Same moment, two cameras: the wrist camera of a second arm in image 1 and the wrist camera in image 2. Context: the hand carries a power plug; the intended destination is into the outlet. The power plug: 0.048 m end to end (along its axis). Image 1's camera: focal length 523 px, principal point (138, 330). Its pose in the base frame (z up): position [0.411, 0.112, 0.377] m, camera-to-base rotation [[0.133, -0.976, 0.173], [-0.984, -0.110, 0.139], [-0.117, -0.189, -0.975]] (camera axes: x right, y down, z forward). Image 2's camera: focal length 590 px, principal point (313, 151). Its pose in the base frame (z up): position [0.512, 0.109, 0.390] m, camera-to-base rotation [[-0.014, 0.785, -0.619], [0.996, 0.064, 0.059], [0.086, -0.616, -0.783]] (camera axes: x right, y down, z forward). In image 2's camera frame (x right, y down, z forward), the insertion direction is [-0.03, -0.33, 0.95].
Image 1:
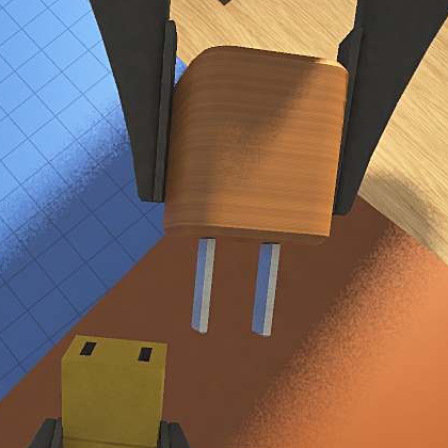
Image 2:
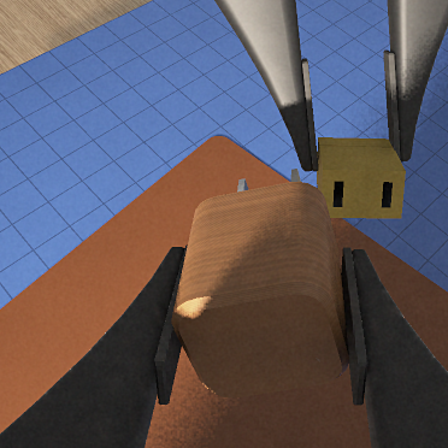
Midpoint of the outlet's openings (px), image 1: (116, 351)
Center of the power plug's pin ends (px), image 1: (229, 332)
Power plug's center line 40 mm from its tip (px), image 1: (251, 121)
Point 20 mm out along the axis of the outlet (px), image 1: (119, 263)
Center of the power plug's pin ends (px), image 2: (271, 183)
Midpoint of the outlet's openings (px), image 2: (362, 194)
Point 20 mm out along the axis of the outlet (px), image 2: (372, 229)
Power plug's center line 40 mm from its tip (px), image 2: (264, 313)
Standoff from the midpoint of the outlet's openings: 9.5 mm
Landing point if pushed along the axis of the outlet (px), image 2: (272, 169)
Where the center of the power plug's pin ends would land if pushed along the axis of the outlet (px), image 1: (224, 375)
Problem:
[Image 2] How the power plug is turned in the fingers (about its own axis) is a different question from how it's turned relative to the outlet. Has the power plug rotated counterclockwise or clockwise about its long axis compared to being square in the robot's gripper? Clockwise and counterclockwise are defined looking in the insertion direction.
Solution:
Counterclockwise
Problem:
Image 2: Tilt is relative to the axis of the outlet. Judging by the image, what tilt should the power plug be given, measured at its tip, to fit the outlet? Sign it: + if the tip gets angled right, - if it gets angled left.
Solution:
-1.8°
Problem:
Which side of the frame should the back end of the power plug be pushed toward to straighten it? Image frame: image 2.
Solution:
Right
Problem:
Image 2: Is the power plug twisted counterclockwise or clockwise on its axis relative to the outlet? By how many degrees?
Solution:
Counterclockwise, 14.5 degrees
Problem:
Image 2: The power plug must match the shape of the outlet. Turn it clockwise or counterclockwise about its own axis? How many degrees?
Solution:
Clockwise, 14.5 degrees
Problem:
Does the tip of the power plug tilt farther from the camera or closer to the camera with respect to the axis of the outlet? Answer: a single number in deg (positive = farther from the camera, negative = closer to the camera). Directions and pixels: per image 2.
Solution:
-14.1
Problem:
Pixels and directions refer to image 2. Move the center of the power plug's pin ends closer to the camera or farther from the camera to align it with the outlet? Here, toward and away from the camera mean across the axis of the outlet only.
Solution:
Farther
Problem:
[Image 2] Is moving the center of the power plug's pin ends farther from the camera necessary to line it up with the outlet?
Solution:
Yes
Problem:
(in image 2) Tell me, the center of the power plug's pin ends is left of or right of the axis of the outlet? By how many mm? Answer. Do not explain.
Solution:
Left, 22.3 mm
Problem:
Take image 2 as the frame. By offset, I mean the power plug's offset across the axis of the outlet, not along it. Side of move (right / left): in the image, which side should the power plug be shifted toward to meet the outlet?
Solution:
Right
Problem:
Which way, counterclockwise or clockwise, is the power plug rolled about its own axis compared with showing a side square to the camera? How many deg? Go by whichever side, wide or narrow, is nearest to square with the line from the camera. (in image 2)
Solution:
Counterclockwise, 16.6 degrees
